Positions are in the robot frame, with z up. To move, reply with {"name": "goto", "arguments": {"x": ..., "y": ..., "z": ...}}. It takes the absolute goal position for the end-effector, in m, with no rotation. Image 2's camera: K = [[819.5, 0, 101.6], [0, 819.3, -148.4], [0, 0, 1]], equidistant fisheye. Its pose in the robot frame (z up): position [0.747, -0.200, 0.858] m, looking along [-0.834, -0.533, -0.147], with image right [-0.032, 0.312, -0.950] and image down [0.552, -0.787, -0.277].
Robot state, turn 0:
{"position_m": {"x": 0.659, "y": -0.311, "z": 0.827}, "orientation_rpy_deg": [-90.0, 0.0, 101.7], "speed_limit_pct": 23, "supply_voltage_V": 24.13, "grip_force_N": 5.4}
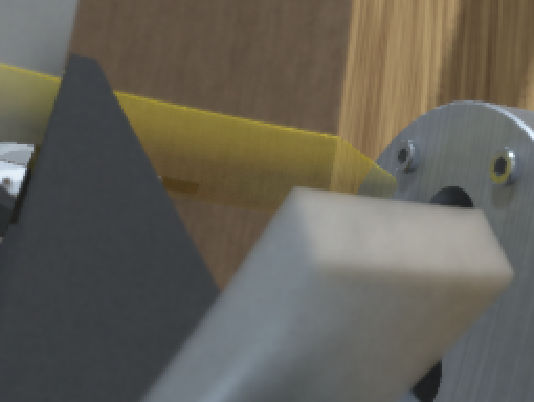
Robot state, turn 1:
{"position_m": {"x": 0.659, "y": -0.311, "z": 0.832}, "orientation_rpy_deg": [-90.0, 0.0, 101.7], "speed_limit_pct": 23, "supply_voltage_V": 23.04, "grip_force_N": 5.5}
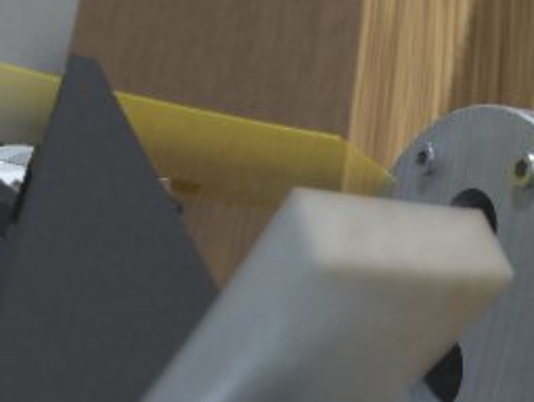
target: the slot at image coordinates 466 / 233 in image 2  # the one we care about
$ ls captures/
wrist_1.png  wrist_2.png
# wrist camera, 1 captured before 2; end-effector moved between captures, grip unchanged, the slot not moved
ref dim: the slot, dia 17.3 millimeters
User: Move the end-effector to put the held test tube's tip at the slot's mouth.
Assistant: {"name": "goto", "arguments": {"x": 0.674, "y": -0.303, "z": 0.823}}
